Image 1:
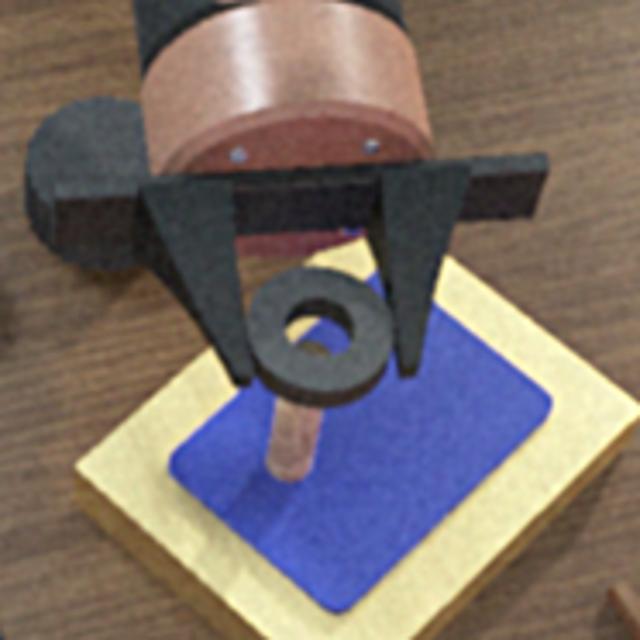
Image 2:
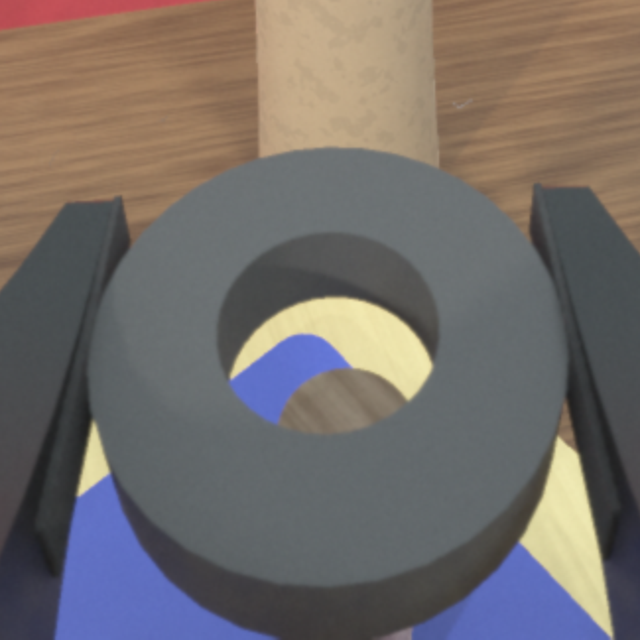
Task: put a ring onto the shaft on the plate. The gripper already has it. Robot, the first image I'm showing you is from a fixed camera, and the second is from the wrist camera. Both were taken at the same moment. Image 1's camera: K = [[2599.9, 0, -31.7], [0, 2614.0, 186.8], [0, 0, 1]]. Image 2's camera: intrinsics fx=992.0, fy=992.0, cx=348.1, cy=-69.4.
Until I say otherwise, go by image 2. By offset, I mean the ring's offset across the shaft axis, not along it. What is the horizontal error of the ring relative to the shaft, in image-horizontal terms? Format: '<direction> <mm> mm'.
left 1.1 mm
